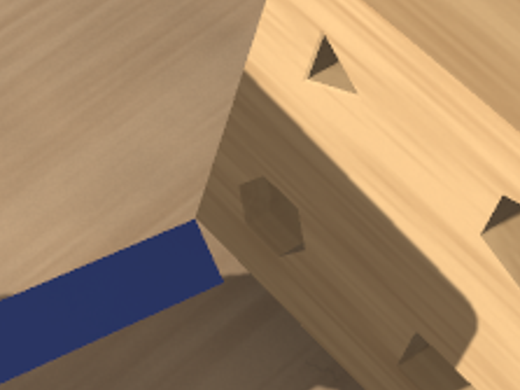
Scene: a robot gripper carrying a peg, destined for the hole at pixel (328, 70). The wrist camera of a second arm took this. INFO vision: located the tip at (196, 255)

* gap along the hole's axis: 37.3 mm
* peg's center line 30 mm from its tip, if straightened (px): (46, 342)
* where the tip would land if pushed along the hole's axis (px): (368, 155)
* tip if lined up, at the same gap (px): (154, 166)
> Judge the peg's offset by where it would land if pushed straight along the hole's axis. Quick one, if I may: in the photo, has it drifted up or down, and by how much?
Down, 15.2 mm
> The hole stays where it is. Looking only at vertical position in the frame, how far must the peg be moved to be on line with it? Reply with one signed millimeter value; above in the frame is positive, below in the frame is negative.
+15.2 mm
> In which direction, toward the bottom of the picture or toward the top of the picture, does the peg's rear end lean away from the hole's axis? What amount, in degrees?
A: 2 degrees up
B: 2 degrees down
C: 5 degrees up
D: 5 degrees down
C
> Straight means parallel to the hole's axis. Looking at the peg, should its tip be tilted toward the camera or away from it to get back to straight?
toward
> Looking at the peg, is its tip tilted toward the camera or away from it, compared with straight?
away
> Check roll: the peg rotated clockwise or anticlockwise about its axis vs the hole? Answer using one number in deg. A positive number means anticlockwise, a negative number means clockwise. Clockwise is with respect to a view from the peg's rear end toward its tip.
+1
